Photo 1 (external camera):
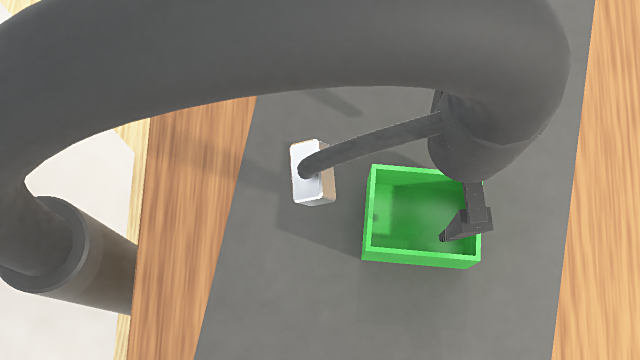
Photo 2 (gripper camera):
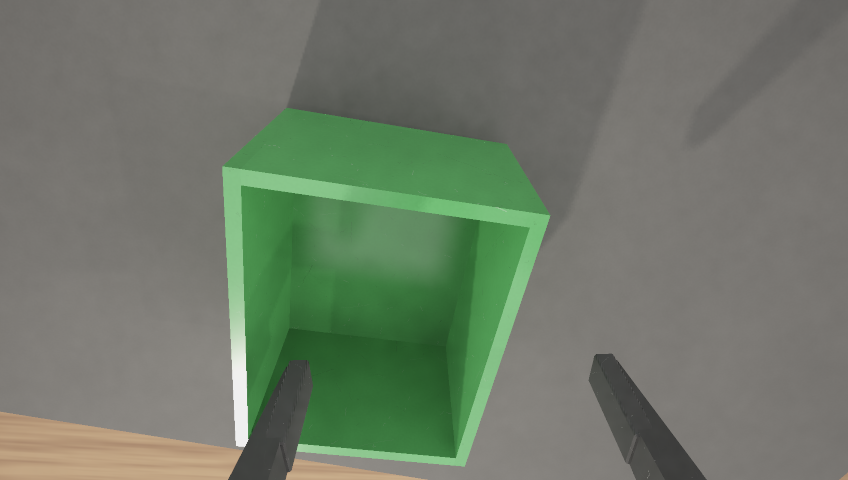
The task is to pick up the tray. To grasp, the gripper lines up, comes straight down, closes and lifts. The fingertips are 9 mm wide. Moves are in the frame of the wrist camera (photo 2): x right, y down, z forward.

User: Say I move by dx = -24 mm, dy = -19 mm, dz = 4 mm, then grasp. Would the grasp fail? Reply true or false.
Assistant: false

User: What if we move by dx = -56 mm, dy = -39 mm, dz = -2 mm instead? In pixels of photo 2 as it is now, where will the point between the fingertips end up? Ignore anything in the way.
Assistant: [271, 246]

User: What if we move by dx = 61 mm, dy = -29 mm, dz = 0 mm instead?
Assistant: [642, 280]

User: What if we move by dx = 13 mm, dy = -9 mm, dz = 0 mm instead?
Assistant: [493, 340]

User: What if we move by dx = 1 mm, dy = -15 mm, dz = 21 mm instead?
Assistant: [451, 312]

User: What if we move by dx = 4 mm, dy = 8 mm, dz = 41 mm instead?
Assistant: [456, 359]

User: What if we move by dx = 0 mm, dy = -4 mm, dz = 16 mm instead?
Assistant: [448, 347]
